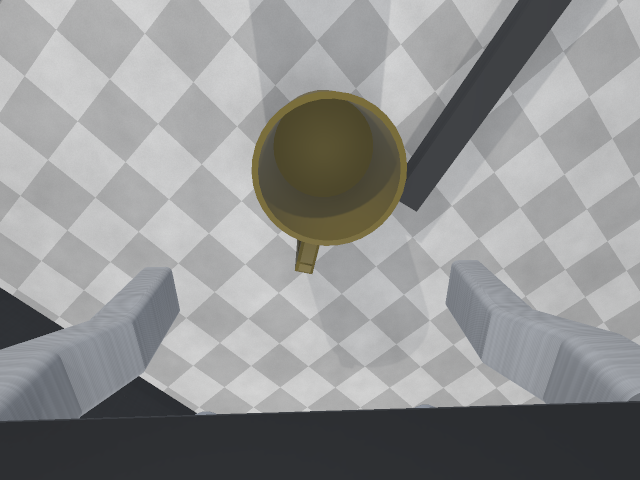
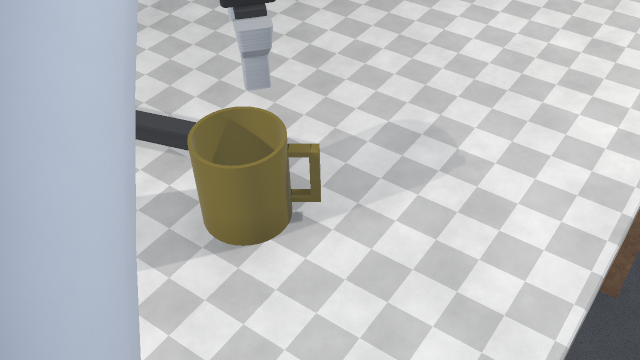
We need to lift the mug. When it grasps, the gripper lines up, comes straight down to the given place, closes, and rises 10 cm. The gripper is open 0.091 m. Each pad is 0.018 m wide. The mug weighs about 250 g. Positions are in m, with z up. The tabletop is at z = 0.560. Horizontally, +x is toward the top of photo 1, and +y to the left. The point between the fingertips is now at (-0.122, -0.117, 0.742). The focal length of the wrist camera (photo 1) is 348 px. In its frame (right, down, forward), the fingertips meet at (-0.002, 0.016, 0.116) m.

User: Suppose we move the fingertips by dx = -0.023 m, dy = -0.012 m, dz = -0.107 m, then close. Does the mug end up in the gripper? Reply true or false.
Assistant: true

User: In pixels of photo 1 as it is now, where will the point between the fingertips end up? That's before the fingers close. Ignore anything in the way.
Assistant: (330, 230)
